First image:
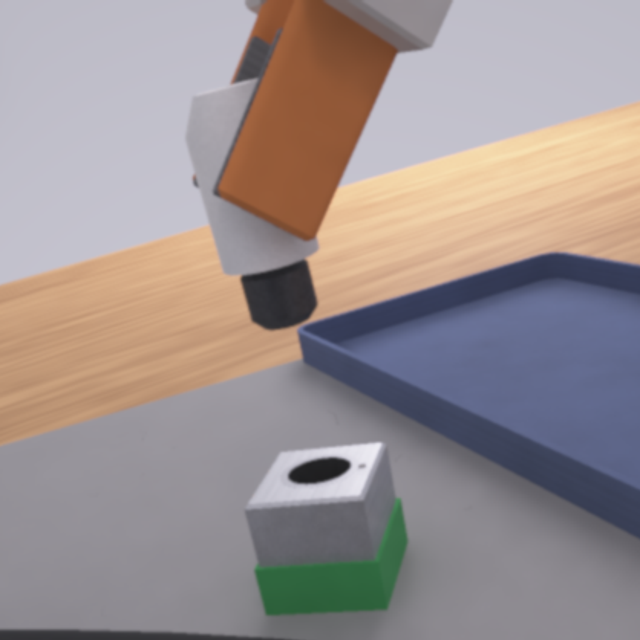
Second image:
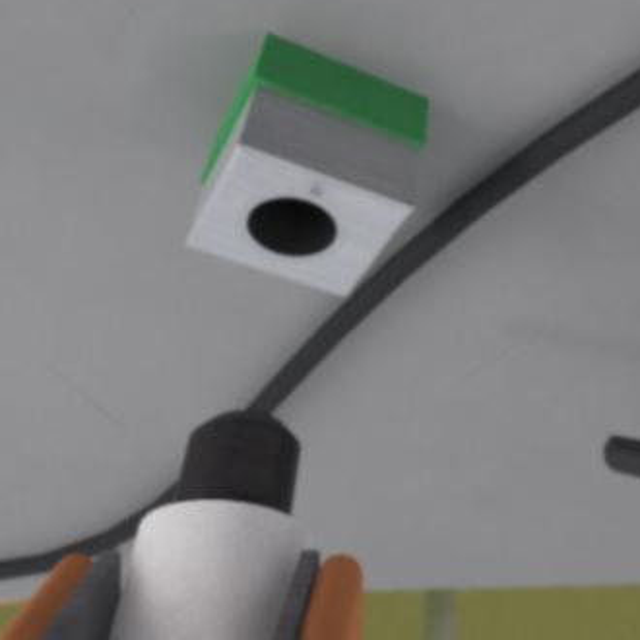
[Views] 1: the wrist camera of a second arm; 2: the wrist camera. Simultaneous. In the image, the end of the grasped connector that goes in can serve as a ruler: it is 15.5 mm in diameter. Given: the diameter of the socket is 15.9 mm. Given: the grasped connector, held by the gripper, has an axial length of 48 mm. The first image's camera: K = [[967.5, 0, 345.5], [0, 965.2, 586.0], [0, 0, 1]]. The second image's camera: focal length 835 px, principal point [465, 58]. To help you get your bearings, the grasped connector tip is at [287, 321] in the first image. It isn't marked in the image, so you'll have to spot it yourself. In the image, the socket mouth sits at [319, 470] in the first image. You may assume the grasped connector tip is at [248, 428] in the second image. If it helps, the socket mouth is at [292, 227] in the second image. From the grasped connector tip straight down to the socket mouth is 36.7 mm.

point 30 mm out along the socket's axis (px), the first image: [294, 350]
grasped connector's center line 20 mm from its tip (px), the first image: [263, 231]
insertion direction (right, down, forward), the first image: [0.18, 0.85, 0.49]
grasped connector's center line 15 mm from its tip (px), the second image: [225, 544]
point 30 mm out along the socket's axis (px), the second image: [258, 384]
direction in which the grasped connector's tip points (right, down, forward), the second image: [0.00, -0.65, 0.76]
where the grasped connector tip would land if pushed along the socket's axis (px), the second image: [291, 228]
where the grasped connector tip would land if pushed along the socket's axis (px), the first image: [318, 470]
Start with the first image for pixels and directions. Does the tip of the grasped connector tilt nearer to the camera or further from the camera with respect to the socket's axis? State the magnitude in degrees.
1° further
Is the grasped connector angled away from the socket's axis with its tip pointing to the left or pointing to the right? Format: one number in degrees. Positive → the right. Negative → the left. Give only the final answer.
+2
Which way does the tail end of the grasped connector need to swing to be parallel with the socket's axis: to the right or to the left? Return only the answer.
right
